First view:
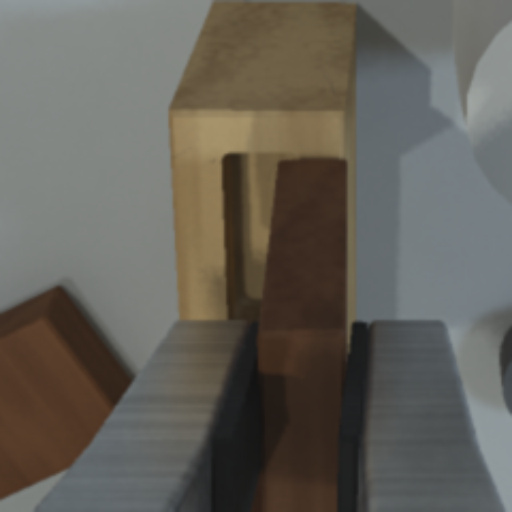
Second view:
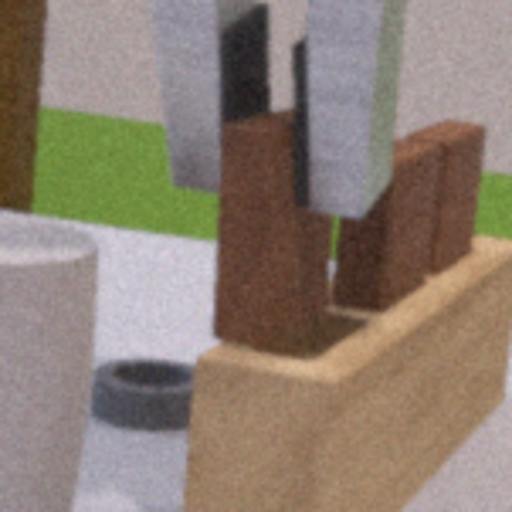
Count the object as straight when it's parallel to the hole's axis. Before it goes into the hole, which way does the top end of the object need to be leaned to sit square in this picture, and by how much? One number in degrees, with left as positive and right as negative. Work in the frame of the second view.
-3°

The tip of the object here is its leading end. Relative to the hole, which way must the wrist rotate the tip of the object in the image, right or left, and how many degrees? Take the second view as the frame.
Left, 3 degrees

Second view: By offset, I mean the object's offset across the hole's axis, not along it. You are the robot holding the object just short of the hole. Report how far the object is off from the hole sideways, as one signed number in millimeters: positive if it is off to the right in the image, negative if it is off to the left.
-6.6 mm

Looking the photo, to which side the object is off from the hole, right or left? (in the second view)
Left

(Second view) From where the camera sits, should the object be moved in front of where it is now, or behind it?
in front
